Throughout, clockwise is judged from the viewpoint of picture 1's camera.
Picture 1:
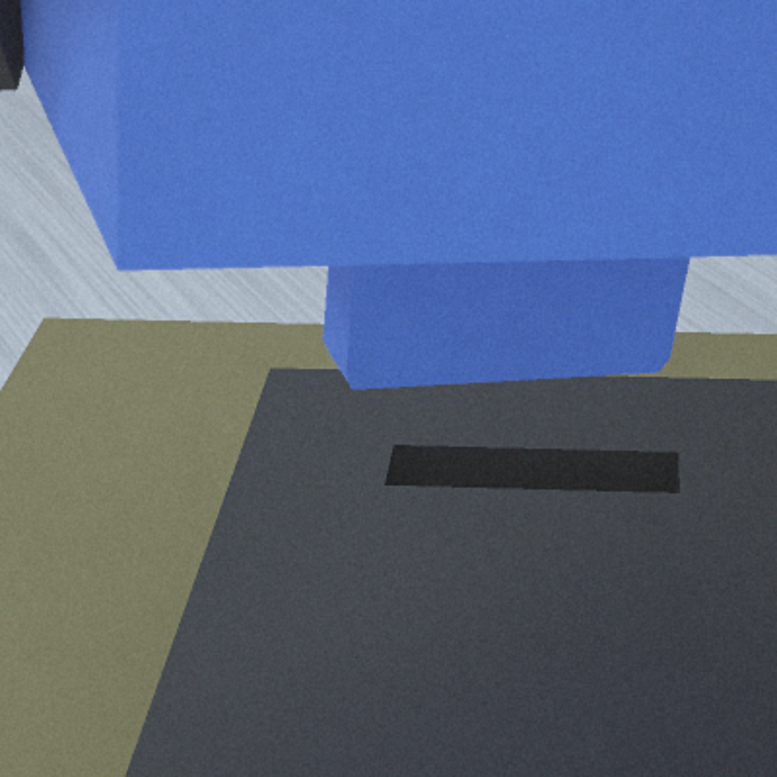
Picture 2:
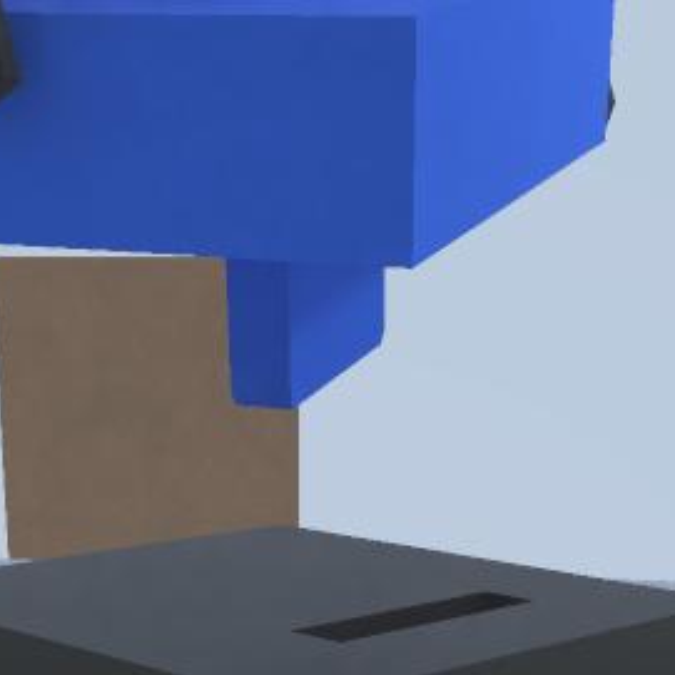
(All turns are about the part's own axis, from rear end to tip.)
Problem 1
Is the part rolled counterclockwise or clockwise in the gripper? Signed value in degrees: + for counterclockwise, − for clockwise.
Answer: 23
